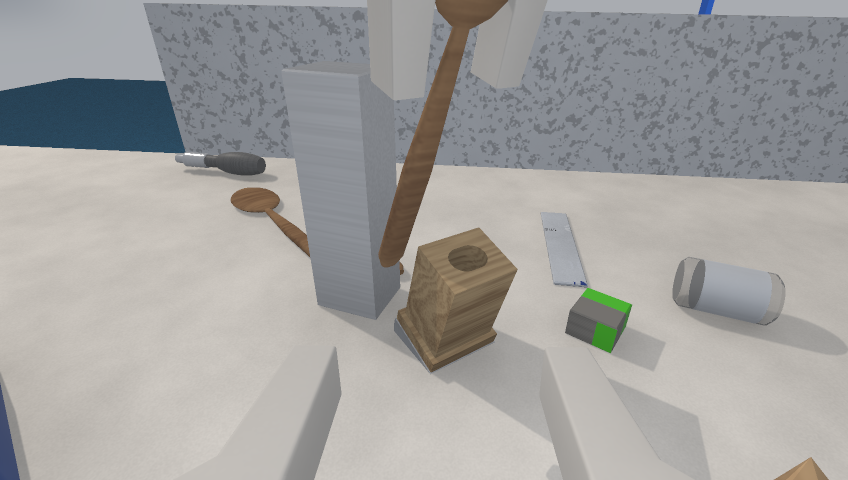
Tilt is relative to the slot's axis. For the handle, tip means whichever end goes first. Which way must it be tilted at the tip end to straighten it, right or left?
right

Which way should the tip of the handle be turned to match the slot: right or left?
Right

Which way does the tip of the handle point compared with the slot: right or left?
Left

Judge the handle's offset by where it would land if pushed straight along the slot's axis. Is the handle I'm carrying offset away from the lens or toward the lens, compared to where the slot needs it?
It's offset toward the lens.

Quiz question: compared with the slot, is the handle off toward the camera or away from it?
Toward it

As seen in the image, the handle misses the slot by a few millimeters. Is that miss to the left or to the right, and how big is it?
To the left, 24.1 mm

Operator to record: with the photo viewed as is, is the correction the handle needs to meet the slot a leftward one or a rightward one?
Rightward

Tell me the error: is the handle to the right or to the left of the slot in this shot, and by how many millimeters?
To the left, 24.1 millimeters
